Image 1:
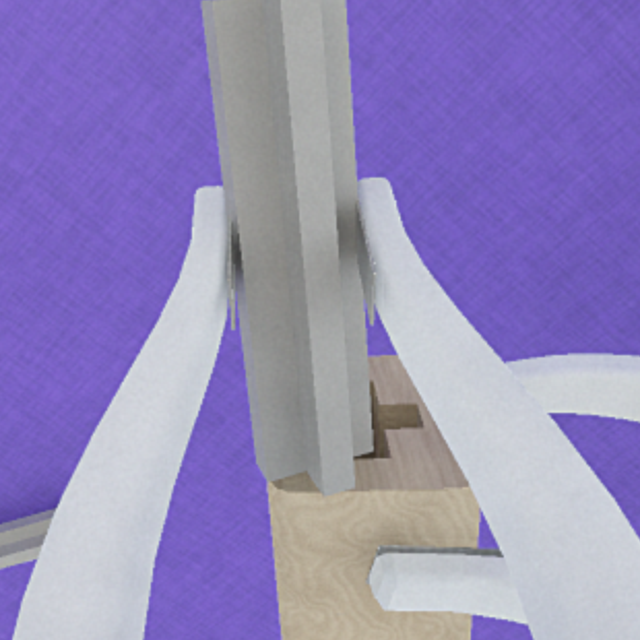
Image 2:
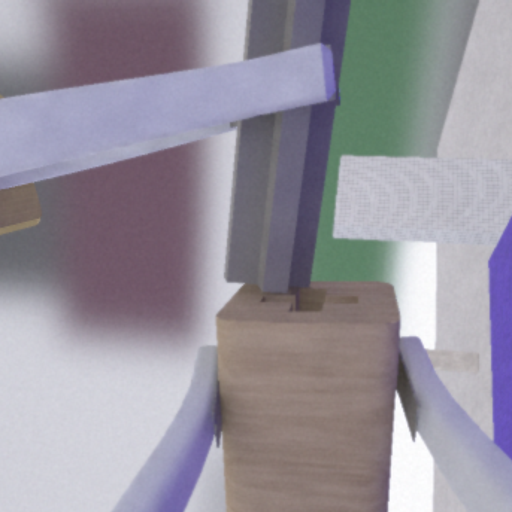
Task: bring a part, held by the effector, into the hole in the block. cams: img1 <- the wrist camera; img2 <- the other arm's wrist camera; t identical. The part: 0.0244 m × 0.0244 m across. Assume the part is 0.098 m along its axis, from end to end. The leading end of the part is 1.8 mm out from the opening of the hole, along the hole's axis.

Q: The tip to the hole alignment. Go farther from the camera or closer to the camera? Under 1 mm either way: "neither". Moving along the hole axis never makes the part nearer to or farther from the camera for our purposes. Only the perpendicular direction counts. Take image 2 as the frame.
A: Closer

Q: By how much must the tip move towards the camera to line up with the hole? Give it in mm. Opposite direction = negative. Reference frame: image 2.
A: 13.9

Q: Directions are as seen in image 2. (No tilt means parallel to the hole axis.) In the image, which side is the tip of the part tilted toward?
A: Left

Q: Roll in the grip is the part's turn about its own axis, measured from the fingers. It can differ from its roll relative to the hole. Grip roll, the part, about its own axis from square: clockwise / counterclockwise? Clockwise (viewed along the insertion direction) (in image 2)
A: Counterclockwise

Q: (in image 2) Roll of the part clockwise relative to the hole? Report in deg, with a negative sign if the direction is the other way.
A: -20

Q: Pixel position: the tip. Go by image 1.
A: x=314, y=457

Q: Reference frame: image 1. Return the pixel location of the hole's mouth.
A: x=364, y=417

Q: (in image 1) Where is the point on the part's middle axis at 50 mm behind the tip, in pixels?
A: x=295, y=243

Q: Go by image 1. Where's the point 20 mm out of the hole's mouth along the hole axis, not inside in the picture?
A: x=362, y=347

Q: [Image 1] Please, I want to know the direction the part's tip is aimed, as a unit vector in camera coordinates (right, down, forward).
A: [0.13, 0.94, 0.32]

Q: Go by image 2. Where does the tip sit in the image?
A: x=266, y=282

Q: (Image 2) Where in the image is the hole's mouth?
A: x=309, y=299

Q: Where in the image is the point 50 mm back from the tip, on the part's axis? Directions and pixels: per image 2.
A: x=288, y=95

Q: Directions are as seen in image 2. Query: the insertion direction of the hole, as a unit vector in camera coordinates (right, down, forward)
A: [0.04, 0.94, 0.34]

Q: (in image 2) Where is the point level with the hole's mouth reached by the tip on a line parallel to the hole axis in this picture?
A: x=266, y=288

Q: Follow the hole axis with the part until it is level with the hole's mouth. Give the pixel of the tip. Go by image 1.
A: x=315, y=463
